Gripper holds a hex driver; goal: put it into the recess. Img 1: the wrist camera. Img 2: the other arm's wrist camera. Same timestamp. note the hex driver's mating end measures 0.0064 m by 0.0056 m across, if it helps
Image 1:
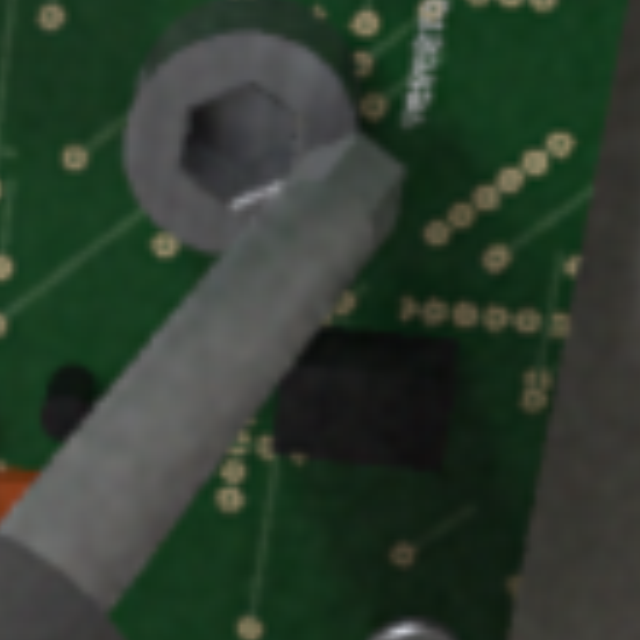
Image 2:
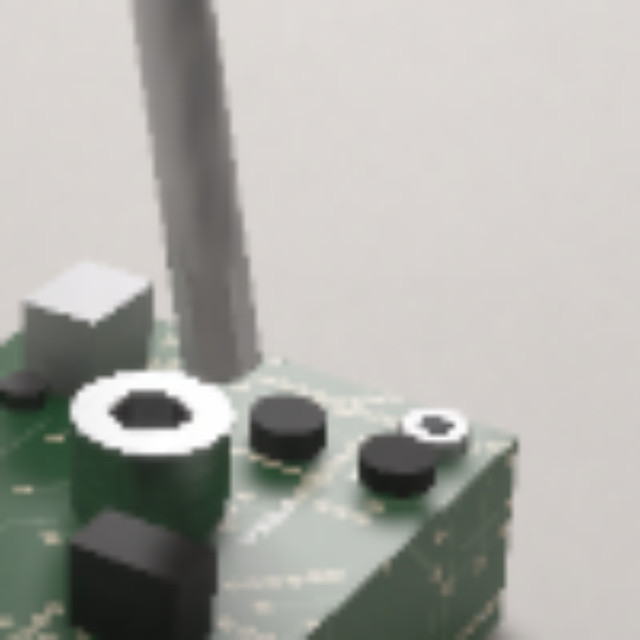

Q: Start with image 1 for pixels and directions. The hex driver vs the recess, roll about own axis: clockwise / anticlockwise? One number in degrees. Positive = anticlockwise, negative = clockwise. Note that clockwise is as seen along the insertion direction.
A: 0
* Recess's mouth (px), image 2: (151, 411)
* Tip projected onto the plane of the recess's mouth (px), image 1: (355, 155)
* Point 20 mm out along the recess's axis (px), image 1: (222, 251)
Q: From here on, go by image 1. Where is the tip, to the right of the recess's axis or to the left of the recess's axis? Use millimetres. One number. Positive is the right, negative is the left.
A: 6.6
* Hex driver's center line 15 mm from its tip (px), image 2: (199, 198)
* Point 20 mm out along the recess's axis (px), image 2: (158, 193)
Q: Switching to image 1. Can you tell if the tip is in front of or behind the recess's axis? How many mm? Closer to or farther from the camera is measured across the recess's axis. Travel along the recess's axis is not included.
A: 0.1 mm behind
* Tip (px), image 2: (222, 371)
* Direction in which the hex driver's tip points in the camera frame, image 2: [0.14, 0.92, 0.36]
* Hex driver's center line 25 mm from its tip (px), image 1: (249, 318)
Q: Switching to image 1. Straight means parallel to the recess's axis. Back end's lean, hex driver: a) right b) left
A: b
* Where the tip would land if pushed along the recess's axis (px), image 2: (220, 435)
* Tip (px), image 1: (352, 186)
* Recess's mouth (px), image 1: (240, 145)
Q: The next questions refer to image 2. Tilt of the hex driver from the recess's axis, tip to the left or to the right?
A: Right
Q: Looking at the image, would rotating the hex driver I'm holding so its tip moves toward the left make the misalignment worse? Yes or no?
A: No
